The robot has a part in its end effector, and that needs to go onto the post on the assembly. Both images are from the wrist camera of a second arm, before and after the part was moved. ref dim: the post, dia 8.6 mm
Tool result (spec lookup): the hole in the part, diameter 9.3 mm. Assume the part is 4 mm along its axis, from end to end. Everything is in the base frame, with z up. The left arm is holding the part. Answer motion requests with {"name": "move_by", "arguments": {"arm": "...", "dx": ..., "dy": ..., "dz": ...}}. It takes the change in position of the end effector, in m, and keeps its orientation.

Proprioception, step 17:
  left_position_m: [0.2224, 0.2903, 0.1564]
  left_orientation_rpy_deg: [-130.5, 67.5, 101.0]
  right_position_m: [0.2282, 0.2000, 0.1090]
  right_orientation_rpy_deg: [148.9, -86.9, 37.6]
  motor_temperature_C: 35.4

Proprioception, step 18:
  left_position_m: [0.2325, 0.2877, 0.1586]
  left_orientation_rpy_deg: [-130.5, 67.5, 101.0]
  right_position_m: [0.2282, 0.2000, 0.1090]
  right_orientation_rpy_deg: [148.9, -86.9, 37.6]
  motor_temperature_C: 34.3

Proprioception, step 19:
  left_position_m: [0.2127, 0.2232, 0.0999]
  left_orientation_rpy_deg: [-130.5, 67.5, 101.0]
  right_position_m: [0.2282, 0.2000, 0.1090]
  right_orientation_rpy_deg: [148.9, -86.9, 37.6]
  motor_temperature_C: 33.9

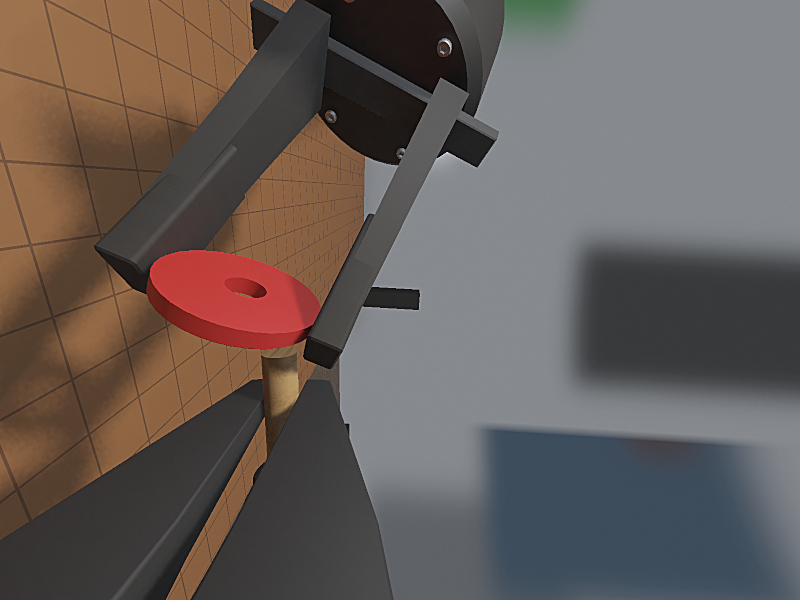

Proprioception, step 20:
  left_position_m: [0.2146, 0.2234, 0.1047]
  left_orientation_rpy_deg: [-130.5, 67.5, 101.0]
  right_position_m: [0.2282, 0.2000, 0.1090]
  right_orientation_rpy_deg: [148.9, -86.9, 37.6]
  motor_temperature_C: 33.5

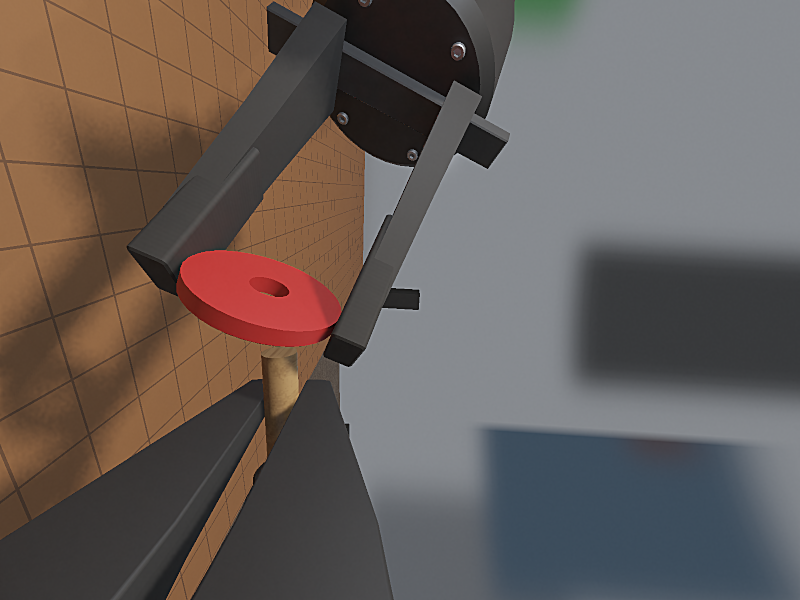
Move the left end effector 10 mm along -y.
{"name": "move_by", "arguments": {"arm": "left", "dx": 0.0000, "dy": -0.0100, "dz": 0.0000}}
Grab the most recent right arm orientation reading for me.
[148.9, -86.9, 37.6]
